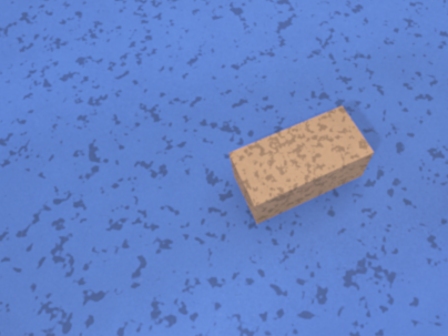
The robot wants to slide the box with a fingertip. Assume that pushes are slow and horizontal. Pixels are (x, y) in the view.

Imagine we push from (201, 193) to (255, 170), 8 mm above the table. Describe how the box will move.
It slides, and turns clockwise by about 10° (seen from above).

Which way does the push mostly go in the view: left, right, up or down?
right
